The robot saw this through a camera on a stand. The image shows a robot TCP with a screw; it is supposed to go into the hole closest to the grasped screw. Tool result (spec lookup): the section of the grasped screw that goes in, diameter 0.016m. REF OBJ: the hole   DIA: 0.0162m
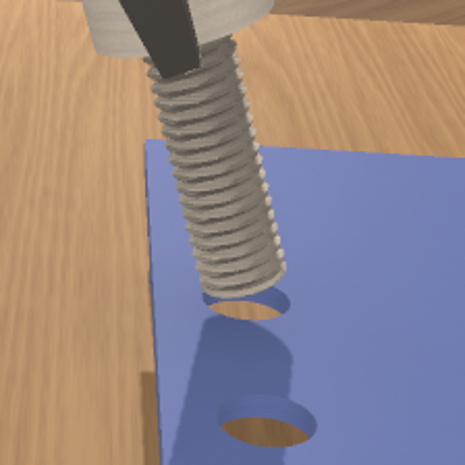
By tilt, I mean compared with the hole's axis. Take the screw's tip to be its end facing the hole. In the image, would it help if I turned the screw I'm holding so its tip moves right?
No

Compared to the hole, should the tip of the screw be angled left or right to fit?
Left.

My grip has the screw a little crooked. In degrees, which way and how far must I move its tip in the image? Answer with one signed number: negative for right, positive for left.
18.4°

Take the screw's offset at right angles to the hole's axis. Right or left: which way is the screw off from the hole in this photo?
It's off to the left.

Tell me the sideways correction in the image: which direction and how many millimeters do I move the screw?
Right, 0.8 mm

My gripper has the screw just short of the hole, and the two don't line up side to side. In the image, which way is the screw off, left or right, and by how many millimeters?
Left, 0.8 mm

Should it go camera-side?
No.

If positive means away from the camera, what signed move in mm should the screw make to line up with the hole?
+4.4 mm

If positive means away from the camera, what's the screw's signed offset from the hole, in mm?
-4.4 mm
